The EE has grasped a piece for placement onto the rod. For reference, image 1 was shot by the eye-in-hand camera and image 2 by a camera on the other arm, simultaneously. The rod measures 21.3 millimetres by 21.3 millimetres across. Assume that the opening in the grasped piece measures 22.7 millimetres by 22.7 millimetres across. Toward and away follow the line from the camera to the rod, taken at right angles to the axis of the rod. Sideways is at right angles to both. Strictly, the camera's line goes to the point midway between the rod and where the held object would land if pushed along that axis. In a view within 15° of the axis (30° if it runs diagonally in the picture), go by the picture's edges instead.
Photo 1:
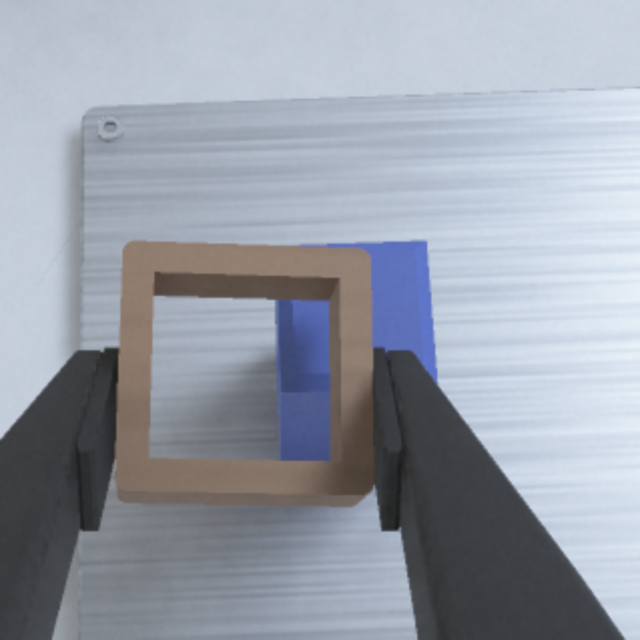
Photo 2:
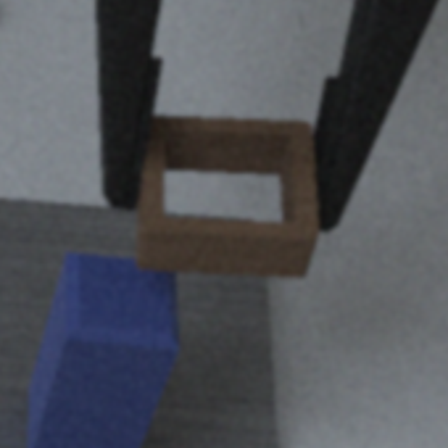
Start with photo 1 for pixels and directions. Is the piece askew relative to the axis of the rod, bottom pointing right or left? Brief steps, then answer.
Bottom at [240, 384]
10 mm back along its center line: [246, 365]
If it were straight, that would be at [238, 362]
The difference has a component of 8.2 px right
At about 8.32 px/mm, that's 8.2 / 8.32 = 1.0 mm
Its upper end leans asin(1.0 / 10) = 6° that way, so its bottom points left
Answer: Left
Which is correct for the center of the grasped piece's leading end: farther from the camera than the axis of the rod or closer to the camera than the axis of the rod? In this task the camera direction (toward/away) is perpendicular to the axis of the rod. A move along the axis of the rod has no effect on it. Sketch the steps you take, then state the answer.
Photo 1: bottom at [240, 384], rod at [356, 310]
Photo 2: bottom at [219, 215], rod at [124, 293]
Let g be the gap along the axis, d the offset away from photo 1's camera, and s the offset to the right in photo 1
s ≈ -14.6 mm
In photo 1 it looks -11.7 mm out along the axis: 0.33 g + 0.94 d + 0.11 s = -11.7
In photo 2 it looks 18.6 mm out along the axis: 0.66 g - 0.74 d - 0.12 s = 18.6
Solving: g = 9.7 mm, d = -14.1 mm
Answer: Closer
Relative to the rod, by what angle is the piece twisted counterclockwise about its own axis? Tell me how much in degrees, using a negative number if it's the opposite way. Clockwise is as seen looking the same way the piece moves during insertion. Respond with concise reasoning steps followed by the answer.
Across its bottom, its midline runs from [119, 381] to [360, 387]
Matched to the rod, that would run from [119, 386] to [359, 383]
So it's rolled about 2° clockwise
Answer: -2
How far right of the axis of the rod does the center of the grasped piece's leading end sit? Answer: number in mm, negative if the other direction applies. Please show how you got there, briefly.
Bottom at [240, 384], rod at [356, 310]
Gap along the axis ≈ 9.7 mm
Pushed straight on, it lands at [242, 404]
Its miss has a component of 108.2 px left
Scale that way ≈ 7.4 px/mm
Offset = 108.2 / 7.4 = 14.6 mm
Answer: -14.6
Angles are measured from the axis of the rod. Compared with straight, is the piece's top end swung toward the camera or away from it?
The top end is swung toward the camera.
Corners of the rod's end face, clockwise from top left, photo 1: [290, 253], [414, 249], [424, 369], [295, 374]
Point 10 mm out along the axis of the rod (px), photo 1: [360, 285]
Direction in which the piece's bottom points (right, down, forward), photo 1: [-0.10, 0.27, 0.96]
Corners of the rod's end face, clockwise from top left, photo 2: [78, 254], [168, 261], [171, 333], [78, 324]
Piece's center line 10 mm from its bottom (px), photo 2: [228, 175]
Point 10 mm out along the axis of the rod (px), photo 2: [135, 258]
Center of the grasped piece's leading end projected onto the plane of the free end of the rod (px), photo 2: [205, 249]
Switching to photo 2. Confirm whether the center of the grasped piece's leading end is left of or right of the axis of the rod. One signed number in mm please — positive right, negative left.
11.7
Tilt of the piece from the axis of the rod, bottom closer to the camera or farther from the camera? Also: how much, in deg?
1 deg closer
